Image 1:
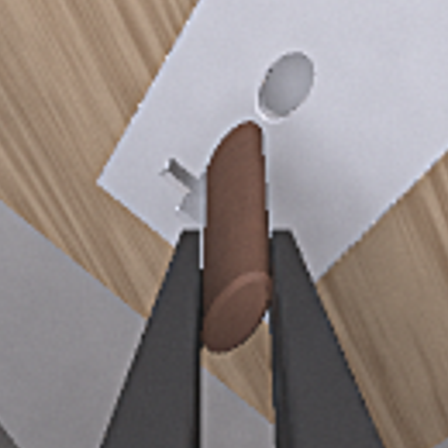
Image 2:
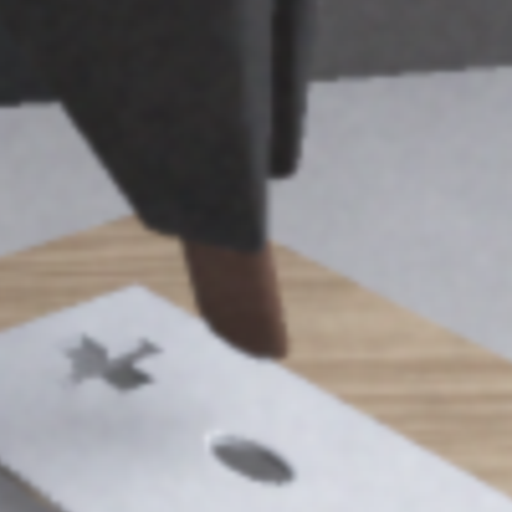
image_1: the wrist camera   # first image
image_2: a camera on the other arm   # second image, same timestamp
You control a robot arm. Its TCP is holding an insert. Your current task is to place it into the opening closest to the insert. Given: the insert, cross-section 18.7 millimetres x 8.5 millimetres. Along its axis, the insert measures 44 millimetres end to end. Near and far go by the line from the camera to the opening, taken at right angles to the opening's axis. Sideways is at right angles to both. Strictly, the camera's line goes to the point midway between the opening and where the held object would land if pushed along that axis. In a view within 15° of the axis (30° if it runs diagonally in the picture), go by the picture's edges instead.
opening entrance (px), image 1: (283, 88)
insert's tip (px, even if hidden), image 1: (233, 157)
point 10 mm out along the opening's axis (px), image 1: (260, 113)
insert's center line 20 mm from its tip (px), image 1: (234, 223)
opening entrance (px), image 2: (249, 457)
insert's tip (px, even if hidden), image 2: (243, 329)
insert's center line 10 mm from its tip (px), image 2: (235, 292)
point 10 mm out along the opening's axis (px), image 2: (250, 404)
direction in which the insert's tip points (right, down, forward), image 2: [0.17, 0.53, 0.83]
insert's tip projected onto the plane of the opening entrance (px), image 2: (241, 461)
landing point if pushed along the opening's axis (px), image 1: (291, 94)

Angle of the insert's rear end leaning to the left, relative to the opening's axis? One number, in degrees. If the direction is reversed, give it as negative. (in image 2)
+7.6

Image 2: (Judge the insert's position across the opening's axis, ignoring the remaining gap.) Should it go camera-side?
No.

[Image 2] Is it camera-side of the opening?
Yes.

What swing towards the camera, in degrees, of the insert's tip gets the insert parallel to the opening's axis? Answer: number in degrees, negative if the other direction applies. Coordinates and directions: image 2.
+28.4

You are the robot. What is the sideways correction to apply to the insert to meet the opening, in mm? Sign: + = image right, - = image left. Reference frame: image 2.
+1.3 mm

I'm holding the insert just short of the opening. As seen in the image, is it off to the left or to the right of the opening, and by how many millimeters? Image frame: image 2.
To the left, 1.3 mm

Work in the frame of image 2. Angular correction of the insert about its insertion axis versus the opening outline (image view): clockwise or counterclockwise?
clockwise

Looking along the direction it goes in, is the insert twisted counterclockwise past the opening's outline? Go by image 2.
Yes.

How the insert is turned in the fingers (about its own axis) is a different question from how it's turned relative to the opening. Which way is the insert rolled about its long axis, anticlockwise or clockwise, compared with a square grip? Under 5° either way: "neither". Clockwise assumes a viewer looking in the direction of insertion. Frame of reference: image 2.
clockwise

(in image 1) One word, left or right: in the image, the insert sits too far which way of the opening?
right

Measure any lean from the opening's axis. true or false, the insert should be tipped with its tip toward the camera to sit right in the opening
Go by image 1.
true

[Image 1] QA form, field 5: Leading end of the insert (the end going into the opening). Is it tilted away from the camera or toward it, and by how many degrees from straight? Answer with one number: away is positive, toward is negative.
19.3°
